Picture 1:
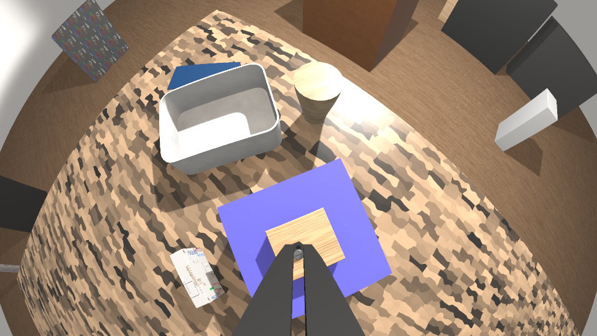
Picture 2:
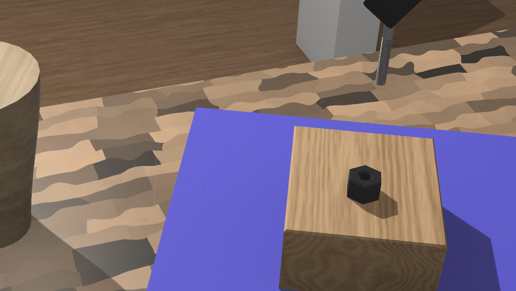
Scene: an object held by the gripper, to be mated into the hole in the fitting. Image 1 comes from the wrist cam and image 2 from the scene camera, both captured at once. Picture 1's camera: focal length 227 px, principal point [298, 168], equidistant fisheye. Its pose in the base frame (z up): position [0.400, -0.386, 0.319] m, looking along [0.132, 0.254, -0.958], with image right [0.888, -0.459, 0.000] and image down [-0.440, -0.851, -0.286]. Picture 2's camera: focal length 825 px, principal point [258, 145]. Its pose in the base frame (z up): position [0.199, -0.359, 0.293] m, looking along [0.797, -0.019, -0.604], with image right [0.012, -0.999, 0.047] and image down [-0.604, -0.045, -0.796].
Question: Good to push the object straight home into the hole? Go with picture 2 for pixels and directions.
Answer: Yes. It's lined up and straight, so push it straight in.
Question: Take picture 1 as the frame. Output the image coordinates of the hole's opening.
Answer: [298, 248]
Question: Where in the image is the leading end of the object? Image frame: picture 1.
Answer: [298, 251]
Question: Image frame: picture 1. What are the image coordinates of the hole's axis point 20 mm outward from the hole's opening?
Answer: [298, 250]
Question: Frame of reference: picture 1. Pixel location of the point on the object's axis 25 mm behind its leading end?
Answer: [298, 254]
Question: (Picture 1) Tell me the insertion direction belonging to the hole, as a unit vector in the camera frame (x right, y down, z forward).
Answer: [0.00, 0.29, 0.96]
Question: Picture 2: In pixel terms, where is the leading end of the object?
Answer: [380, 83]
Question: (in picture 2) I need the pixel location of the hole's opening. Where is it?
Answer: [365, 175]
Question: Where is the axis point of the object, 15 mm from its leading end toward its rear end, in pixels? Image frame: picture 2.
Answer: [387, 36]
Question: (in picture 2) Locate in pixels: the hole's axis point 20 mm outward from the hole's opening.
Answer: [374, 122]
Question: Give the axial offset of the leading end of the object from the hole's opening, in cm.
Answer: 3.34 cm
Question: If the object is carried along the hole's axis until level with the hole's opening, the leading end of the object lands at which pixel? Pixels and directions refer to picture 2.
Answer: [365, 174]
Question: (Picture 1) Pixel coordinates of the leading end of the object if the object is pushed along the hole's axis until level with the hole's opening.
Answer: [298, 248]
